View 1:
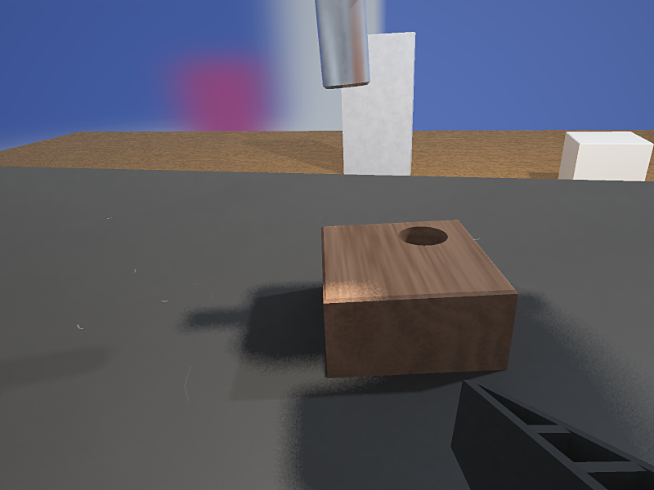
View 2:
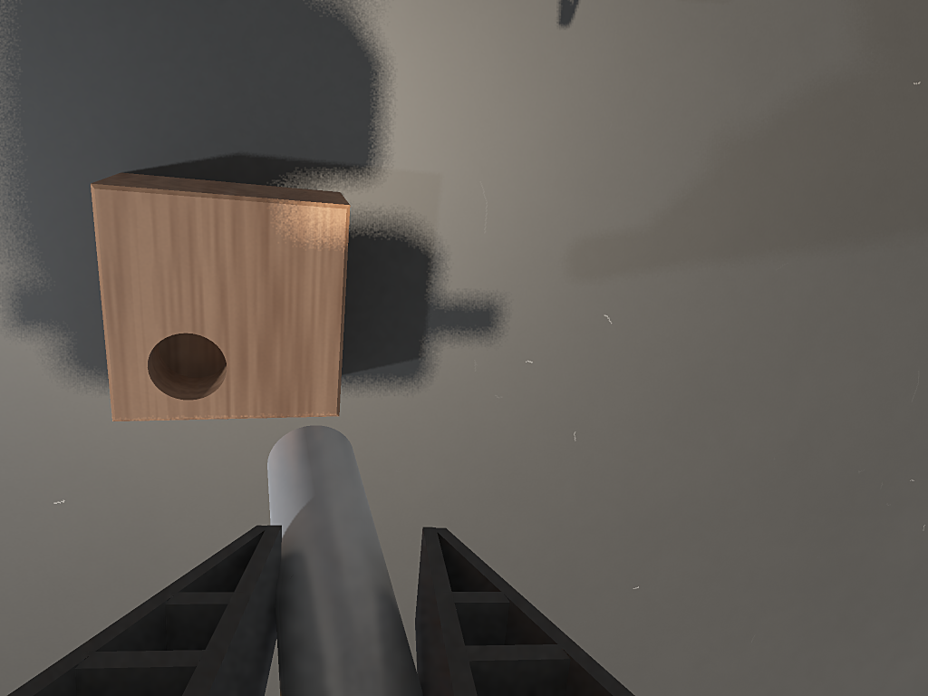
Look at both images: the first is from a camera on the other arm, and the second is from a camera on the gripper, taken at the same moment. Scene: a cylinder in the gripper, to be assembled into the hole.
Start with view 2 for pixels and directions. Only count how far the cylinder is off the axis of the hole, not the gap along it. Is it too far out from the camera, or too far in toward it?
Too far in toward the camera, 7.5 mm.
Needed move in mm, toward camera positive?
-7.5 mm
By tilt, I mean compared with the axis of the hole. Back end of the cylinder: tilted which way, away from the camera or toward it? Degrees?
Away from the camera, 2°
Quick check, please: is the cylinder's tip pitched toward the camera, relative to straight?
Yes
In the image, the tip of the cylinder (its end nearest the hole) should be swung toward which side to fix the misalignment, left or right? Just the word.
right
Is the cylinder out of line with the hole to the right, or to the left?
right
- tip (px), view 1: (346, 86)
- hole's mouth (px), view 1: (422, 235)
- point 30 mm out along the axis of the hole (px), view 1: (426, 145)
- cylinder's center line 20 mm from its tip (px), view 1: (340, 6)
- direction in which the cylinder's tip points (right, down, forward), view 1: [0.10, 0.93, 0.36]
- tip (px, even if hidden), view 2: (311, 458)
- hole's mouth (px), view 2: (187, 367)
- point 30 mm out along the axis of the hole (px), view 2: (164, 432)
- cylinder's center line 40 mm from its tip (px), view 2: (349, 682)
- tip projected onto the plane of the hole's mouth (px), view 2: (301, 350)
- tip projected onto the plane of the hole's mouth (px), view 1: (350, 244)
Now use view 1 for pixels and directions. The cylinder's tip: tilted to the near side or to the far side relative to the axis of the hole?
near side
